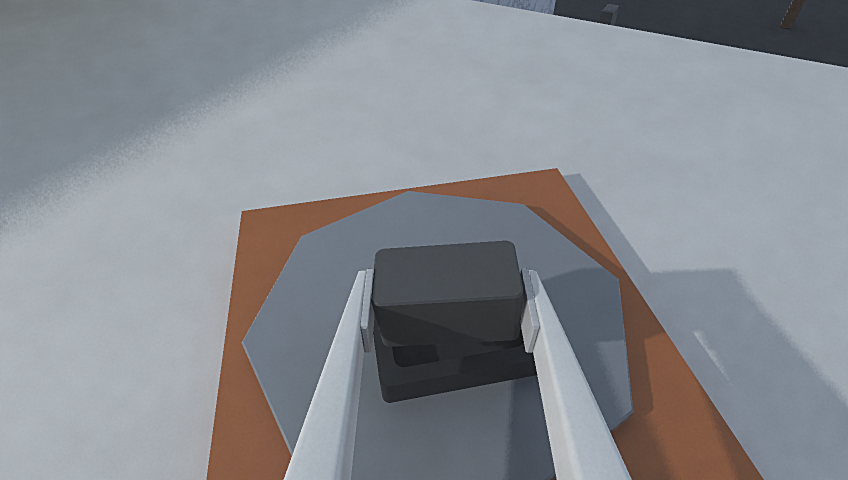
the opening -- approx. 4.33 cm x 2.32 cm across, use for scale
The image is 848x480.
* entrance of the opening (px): (453, 327)
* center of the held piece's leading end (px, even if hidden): (449, 314)
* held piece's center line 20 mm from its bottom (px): (445, 274)
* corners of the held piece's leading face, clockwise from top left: (387, 293), (509, 285), (518, 339), (384, 346)
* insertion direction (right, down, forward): [0.02, 0.71, 0.70]
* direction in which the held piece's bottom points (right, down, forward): [0.09, 0.70, 0.71]
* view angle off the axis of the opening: 35 degrees
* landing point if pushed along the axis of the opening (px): (448, 334)
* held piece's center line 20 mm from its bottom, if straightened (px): (450, 273)

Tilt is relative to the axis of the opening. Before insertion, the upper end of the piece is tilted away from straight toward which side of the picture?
Left

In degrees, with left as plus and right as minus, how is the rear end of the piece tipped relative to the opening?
+4°

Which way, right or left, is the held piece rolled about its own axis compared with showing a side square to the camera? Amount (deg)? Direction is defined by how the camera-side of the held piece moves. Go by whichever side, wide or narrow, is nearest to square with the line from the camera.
left, 2 degrees

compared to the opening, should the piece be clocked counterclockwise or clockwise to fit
counterclockwise

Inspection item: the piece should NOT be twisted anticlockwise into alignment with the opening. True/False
False

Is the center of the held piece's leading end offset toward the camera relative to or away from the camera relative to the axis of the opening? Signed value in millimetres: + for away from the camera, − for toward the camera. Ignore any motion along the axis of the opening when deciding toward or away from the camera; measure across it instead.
-2.8

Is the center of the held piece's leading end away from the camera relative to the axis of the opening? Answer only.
no
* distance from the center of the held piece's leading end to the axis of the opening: 3.3 mm
